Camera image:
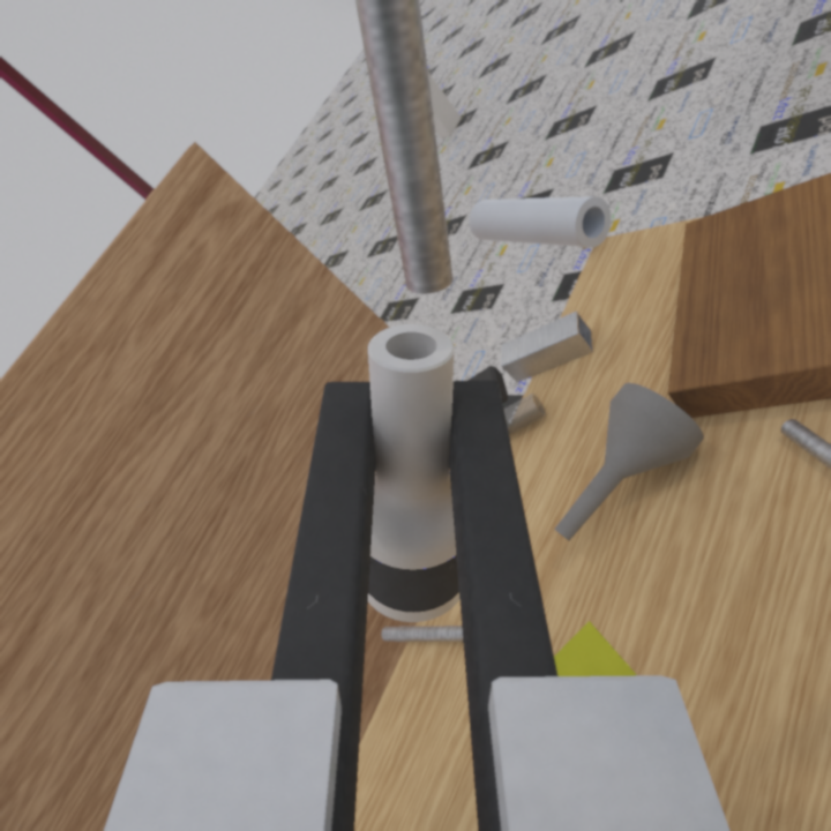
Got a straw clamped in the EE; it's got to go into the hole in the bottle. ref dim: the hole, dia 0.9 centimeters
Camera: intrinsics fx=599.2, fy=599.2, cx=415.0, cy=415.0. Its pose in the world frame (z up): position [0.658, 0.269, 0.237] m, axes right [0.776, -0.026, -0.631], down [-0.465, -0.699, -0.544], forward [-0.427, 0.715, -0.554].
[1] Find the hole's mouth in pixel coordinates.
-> x=411, y=345
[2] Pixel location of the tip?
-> x=429, y=281
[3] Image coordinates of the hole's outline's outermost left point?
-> x=385, y=345
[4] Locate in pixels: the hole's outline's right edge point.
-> x=437, y=345
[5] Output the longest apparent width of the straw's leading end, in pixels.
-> 48 px
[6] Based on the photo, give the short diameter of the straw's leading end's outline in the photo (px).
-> 23 px
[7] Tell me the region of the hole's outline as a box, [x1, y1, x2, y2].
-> [385, 331, 437, 359]
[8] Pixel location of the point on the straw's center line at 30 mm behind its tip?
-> x=398, y=77
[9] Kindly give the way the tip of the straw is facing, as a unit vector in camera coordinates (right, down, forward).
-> [0.15, 0.75, 0.64]
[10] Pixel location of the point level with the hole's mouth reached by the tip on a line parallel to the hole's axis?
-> x=428, y=339
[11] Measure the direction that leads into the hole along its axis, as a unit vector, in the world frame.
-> [-0.63, -0.09, -0.77]
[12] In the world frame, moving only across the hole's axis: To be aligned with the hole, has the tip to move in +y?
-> No
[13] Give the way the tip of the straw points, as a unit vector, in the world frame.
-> [-0.51, -0.07, -0.86]
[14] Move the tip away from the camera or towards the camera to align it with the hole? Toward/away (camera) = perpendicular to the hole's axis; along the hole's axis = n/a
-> Towards
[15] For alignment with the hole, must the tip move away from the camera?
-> No
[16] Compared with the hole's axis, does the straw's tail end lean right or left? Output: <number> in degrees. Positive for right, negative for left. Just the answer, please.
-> -8
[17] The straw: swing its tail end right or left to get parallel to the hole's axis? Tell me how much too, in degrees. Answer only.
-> Right, 8°
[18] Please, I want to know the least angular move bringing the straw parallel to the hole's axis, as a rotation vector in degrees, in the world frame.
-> [-1, 8, 0]
